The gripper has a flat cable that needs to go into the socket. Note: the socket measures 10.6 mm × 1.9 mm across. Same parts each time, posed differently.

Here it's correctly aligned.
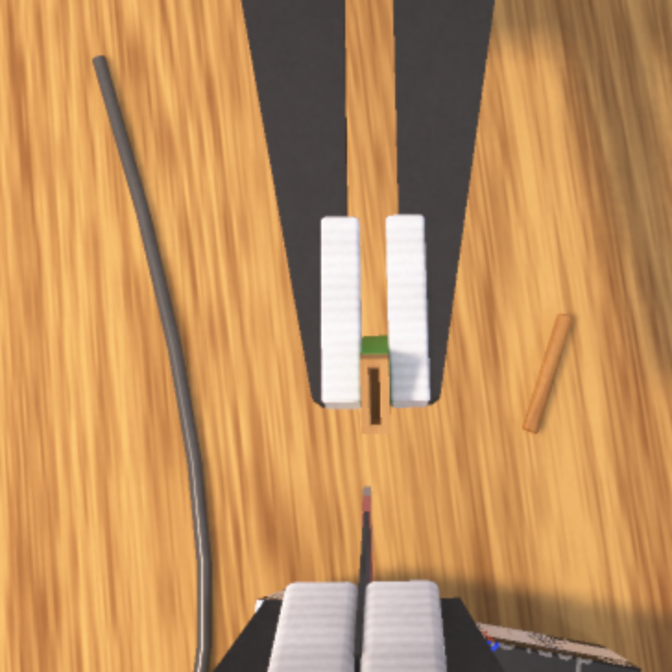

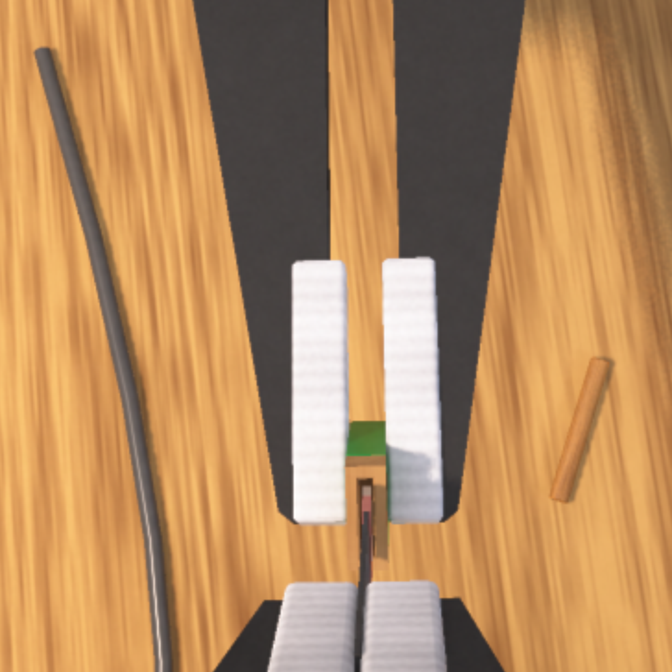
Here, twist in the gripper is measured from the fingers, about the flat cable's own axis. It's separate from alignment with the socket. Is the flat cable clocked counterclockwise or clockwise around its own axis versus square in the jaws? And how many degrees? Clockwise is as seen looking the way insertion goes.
0 deg
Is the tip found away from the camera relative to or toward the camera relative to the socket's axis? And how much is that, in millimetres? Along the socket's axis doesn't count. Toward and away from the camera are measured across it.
0.0 mm
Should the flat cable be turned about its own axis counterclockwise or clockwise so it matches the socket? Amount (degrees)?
0 deg
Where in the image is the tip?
(368, 522)
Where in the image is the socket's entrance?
(366, 518)
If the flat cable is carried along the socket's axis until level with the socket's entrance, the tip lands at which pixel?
(368, 518)

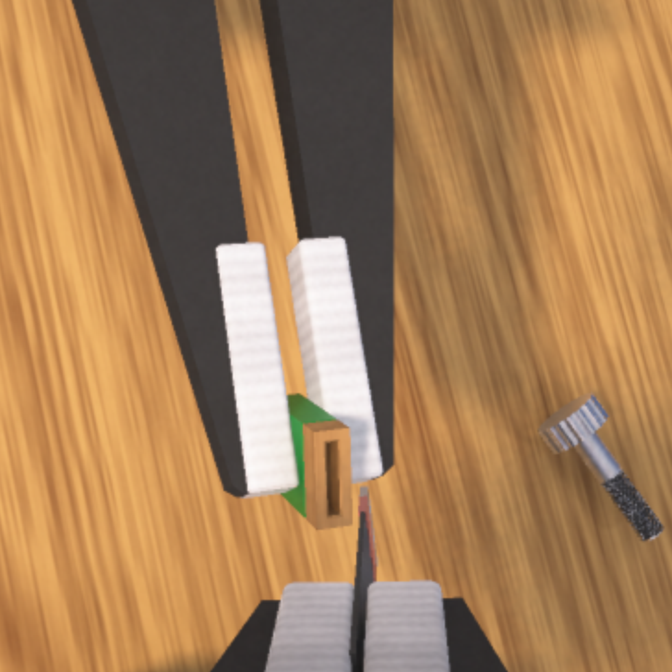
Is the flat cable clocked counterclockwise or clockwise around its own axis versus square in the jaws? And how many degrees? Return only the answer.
Counterclockwise, 6 deg
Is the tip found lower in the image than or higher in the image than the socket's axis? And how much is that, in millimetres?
Lower, 1.9 mm
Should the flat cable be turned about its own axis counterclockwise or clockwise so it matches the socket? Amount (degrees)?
Clockwise, 6 deg
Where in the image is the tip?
(368, 522)
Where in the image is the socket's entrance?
(333, 479)
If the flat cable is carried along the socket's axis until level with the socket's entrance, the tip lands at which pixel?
(333, 492)

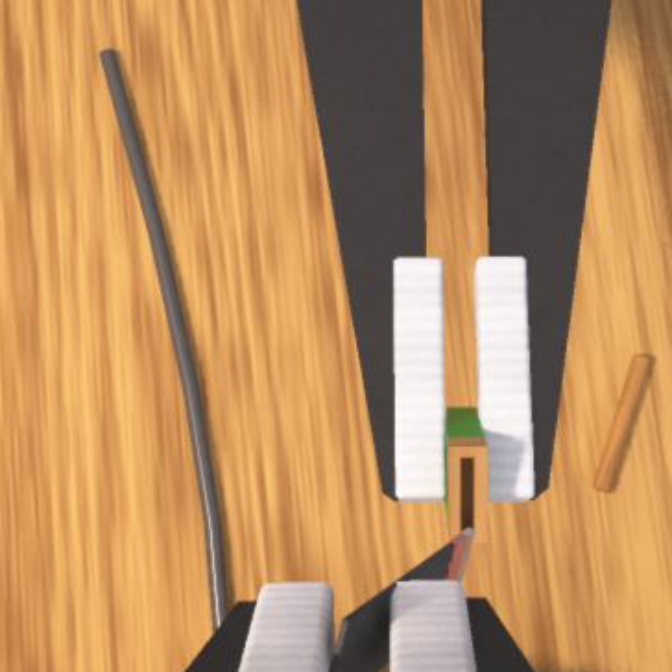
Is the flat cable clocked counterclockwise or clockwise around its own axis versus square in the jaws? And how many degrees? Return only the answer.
Clockwise, 16 deg
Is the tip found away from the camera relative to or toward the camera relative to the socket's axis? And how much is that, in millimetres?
Away, 2.9 mm
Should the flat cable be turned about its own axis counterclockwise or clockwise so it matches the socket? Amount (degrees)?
Counterclockwise, 14 deg
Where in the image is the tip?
(461, 565)
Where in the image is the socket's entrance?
(468, 495)
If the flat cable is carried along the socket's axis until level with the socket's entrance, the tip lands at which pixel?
(454, 517)

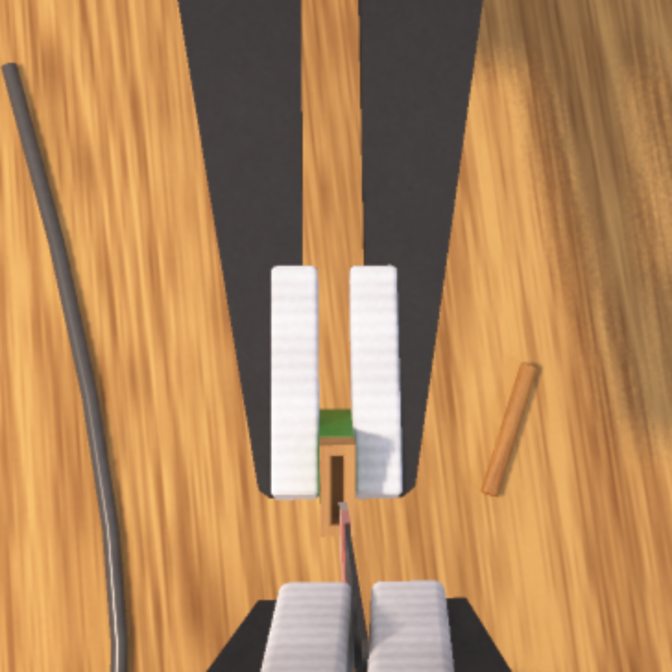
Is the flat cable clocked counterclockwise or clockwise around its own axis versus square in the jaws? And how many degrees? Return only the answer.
0 deg
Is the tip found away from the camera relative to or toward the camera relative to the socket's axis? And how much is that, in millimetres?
Toward, 1.4 mm
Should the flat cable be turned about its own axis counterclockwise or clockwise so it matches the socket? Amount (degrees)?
Clockwise, 1 deg
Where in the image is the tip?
(344, 539)
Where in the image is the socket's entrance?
(337, 491)
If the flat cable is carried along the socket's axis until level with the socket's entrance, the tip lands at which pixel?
(340, 482)

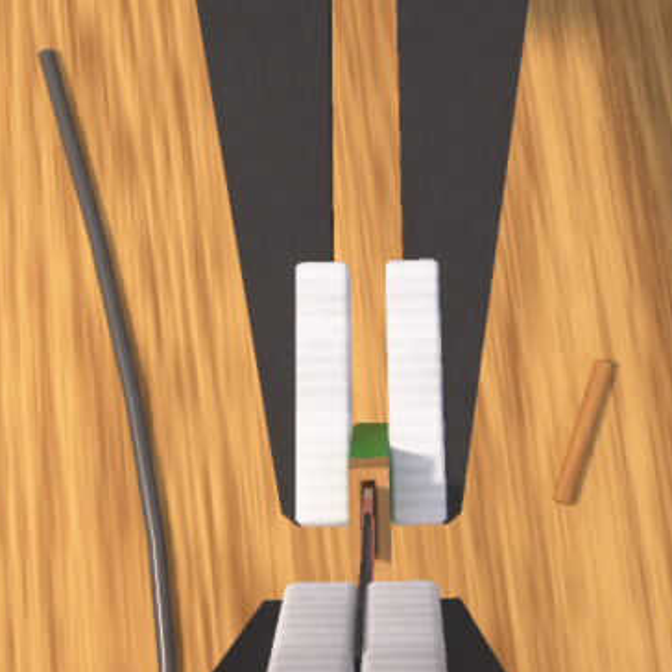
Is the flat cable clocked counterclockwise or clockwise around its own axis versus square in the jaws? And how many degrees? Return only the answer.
0 deg
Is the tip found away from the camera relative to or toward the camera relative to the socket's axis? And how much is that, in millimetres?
0.0 mm
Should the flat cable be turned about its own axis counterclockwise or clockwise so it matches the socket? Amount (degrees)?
0 deg
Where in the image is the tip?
(369, 524)
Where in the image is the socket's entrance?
(369, 520)
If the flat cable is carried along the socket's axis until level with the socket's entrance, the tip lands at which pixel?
(369, 520)
